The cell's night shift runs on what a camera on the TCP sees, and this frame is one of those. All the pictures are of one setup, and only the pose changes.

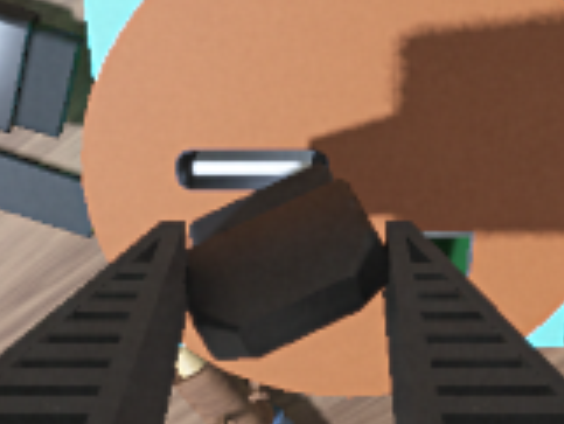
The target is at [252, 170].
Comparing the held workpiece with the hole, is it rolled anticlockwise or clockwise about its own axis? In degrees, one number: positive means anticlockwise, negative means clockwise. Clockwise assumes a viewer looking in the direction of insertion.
21
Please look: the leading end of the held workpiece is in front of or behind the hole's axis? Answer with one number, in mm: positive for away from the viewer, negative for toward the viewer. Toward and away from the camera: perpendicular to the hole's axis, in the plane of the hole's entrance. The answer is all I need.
2
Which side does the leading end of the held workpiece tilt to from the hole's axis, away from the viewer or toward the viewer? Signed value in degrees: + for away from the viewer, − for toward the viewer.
3

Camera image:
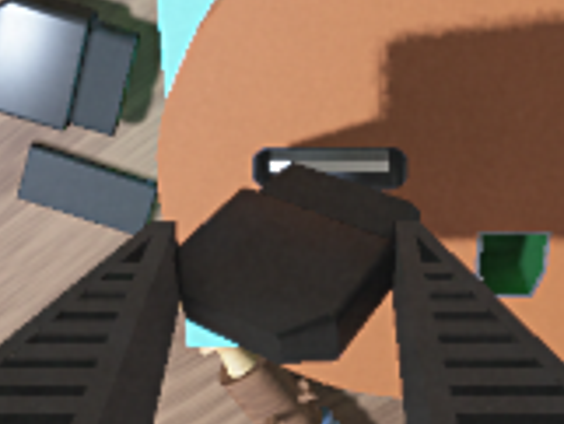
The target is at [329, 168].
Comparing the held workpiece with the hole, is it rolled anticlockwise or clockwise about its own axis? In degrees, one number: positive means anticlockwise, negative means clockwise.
0
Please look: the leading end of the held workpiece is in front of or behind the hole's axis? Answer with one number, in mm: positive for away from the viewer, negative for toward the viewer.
1
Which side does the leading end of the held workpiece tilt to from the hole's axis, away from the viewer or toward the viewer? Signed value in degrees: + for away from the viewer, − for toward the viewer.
-12

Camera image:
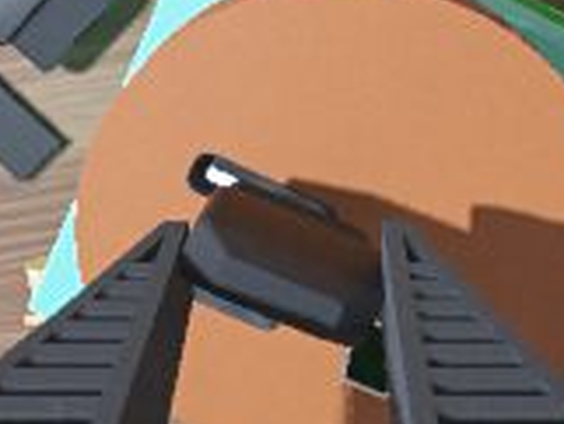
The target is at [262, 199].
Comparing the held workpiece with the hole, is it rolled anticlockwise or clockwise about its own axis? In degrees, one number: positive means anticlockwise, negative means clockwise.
4
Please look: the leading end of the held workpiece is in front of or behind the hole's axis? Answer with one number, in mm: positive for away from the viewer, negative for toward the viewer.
2
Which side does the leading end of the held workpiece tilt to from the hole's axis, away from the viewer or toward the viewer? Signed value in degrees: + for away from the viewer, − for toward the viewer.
7

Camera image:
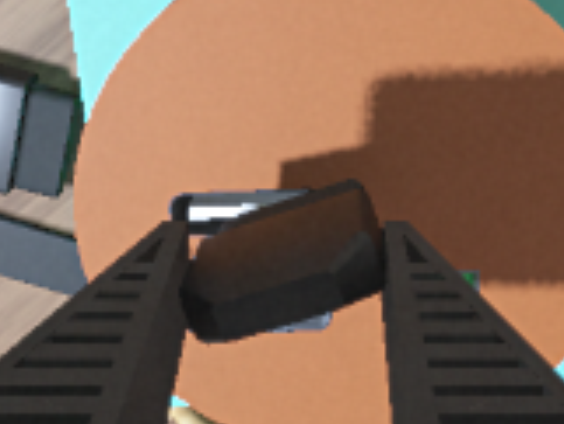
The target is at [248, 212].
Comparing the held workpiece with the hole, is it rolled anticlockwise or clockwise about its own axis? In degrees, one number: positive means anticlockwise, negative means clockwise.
17
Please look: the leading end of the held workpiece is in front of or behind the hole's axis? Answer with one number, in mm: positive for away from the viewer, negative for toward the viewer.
-2
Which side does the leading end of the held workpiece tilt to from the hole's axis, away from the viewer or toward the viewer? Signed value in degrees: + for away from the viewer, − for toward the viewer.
2

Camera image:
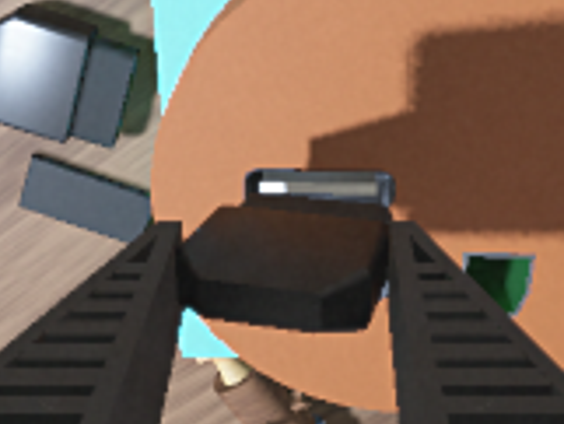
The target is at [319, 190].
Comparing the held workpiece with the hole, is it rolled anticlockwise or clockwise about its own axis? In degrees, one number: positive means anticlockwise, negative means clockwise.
1
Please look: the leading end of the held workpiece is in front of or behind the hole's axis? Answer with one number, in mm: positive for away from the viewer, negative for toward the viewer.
0
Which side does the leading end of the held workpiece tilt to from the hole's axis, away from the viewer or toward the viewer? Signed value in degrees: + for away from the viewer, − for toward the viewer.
7

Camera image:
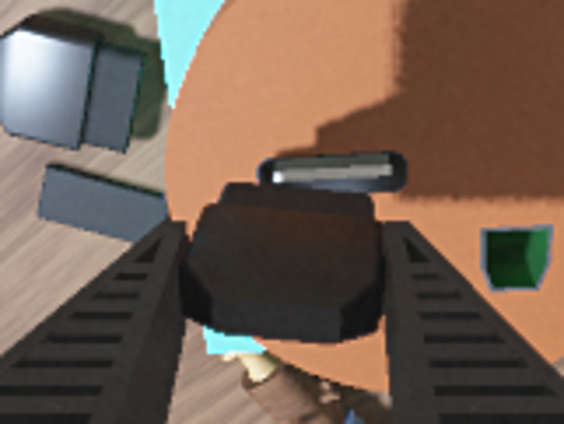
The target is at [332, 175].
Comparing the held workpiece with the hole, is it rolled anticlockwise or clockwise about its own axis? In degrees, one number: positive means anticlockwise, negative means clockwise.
-7
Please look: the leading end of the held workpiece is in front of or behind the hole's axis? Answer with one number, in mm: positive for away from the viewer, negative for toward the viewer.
1
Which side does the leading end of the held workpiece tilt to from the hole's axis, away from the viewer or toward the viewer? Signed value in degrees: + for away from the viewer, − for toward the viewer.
0
